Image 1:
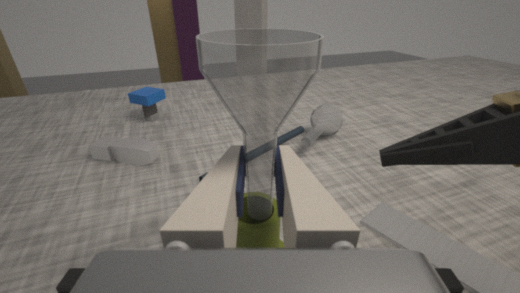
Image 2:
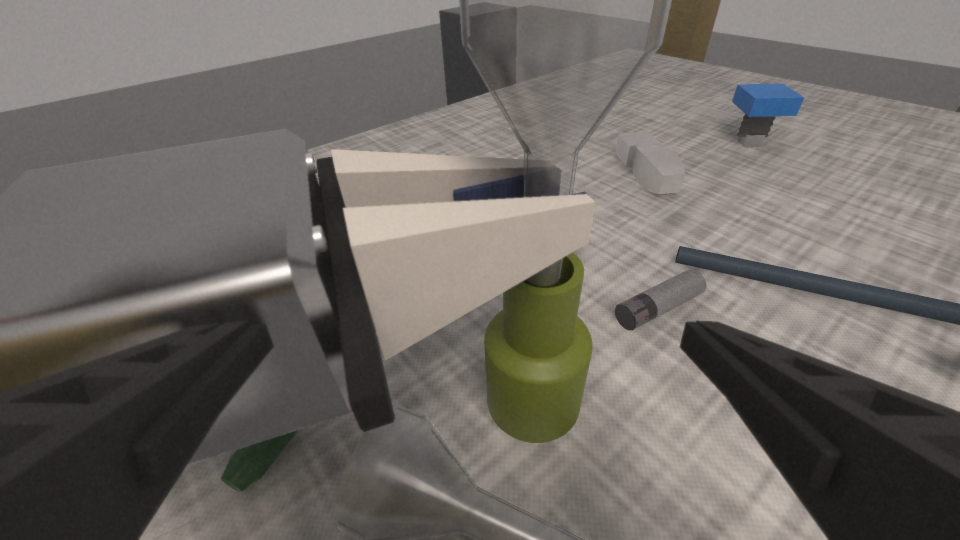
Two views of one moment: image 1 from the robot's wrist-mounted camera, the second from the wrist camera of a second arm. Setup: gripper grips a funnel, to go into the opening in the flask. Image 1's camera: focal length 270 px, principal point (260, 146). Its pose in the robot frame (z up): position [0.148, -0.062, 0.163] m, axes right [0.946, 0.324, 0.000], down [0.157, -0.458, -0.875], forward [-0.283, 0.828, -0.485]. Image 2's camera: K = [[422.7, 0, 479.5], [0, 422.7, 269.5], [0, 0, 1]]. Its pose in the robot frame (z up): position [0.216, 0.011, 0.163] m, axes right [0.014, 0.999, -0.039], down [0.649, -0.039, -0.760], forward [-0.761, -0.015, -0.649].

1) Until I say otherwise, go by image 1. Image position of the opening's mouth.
(253, 208)
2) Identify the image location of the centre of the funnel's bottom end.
(260, 211)
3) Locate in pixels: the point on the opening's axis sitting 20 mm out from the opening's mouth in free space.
(253, 173)
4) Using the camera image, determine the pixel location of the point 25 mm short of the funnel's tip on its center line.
(260, 166)
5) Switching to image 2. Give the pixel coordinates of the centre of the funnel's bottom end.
(542, 274)
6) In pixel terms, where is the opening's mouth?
(543, 267)
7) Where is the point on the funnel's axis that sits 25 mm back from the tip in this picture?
(547, 205)
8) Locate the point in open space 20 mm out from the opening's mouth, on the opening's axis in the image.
(547, 214)
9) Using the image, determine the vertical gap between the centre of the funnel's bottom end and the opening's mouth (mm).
0.2
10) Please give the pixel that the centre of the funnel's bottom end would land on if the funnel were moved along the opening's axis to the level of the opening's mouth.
(542, 274)
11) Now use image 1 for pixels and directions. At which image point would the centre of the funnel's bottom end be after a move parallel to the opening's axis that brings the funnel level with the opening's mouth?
(260, 211)
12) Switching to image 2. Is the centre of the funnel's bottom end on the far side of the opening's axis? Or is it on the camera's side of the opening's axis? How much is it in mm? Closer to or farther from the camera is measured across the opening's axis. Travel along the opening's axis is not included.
3.5 mm to the camera's side
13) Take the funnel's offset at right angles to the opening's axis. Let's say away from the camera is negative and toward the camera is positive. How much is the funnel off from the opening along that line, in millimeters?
+3.5 mm
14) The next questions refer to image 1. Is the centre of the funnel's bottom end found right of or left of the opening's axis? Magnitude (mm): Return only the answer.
3.0 mm right
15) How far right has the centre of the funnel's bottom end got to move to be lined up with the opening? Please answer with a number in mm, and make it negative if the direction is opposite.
-3.0
